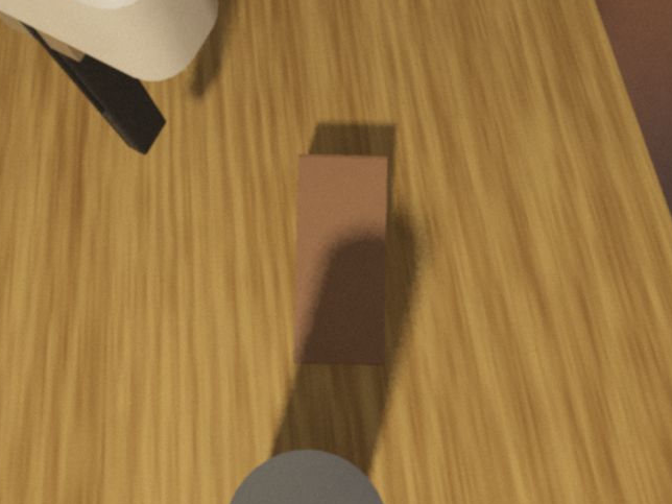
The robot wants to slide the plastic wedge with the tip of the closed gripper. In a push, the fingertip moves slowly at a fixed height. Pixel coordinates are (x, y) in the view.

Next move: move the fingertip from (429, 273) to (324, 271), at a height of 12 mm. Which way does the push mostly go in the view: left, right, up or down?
left

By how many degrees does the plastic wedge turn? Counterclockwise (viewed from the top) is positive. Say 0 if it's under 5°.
-41
